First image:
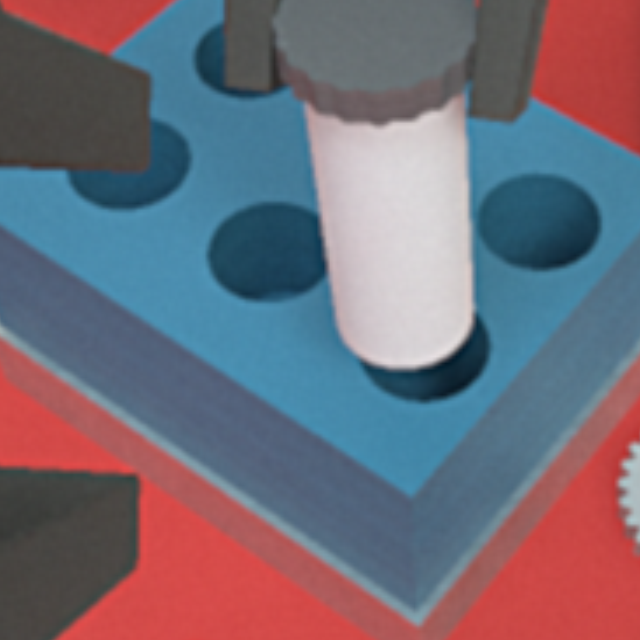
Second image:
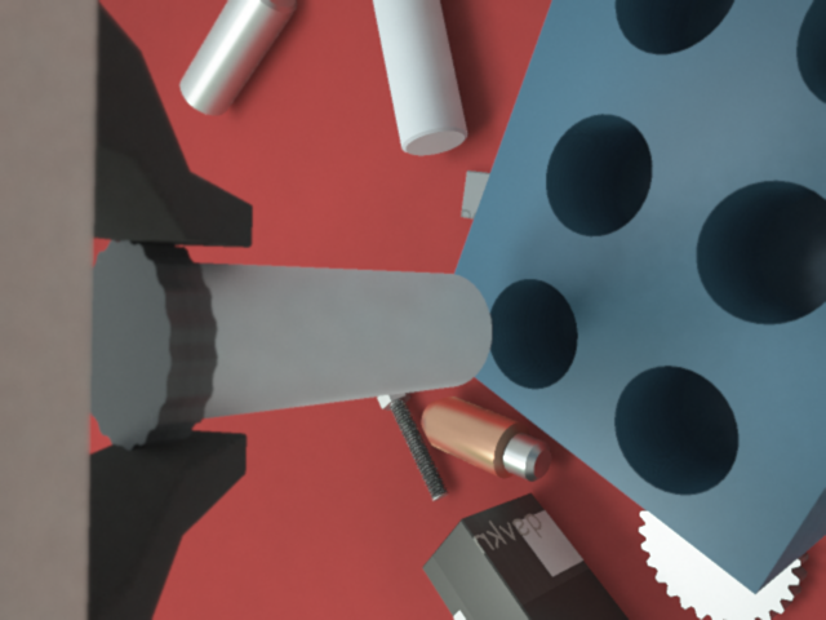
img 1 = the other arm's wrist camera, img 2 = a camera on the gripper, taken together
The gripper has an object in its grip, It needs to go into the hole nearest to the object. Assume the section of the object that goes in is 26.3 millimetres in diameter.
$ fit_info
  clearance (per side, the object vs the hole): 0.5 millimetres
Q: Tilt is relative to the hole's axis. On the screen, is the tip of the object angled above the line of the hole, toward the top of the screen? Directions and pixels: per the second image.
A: No
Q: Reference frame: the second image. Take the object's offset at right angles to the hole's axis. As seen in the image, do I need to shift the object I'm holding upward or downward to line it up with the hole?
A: downward
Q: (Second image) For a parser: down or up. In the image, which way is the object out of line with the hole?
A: up
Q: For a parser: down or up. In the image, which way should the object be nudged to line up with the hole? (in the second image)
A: down
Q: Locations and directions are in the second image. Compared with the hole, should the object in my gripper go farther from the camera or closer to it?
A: It should go closer to the camera.
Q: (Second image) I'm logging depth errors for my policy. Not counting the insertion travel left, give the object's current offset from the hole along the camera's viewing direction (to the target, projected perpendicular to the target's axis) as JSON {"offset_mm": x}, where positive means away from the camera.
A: {"offset_mm": 7.0}
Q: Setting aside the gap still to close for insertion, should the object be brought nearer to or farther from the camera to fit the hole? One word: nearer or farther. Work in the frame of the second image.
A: nearer
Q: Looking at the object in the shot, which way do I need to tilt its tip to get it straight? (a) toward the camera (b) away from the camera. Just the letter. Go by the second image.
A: a
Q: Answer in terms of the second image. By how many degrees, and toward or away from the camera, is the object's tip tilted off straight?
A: 2 degrees, away from the camera.
